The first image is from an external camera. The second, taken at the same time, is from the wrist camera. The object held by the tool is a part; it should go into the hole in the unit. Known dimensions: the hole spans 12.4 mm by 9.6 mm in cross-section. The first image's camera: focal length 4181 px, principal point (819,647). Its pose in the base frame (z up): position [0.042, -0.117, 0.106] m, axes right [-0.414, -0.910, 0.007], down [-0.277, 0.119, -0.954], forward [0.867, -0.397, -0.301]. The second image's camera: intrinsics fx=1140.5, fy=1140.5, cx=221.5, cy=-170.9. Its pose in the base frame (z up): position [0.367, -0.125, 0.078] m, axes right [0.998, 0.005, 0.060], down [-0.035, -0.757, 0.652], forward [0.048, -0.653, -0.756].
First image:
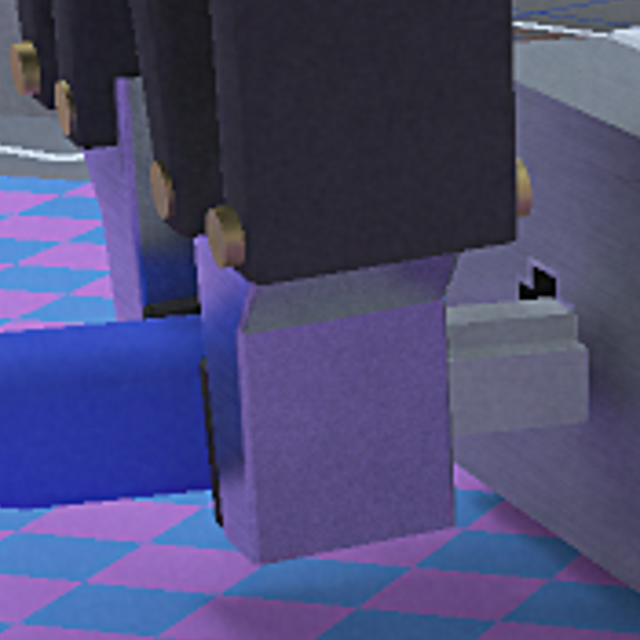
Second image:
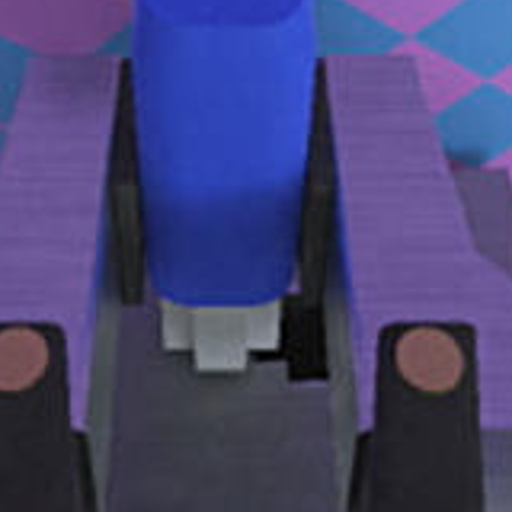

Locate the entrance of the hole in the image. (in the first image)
(544,336)
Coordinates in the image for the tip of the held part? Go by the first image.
(565,366)
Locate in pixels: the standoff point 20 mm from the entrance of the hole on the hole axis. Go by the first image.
(328,356)
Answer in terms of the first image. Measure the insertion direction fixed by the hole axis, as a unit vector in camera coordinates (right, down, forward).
[0.91, -0.12, 0.40]
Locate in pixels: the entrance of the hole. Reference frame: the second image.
(309,325)
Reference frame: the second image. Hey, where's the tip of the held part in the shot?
(220,318)
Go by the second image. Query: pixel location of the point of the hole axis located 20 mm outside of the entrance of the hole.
(321,225)
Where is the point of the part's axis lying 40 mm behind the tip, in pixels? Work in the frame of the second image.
(222,88)
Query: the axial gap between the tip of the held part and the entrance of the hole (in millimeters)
2 mm
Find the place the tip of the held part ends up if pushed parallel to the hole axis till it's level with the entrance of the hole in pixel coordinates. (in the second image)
(220,326)
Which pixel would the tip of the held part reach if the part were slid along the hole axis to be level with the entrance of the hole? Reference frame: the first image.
(583,364)
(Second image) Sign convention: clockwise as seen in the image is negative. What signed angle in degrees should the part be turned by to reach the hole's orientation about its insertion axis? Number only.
3
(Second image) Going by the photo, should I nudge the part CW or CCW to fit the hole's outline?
Nudge it 3° CCW.
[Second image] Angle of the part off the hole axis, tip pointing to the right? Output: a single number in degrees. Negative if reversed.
0
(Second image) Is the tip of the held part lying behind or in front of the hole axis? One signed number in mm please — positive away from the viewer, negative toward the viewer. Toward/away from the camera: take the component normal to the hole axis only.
-1
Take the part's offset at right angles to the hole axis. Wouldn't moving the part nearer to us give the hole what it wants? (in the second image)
No
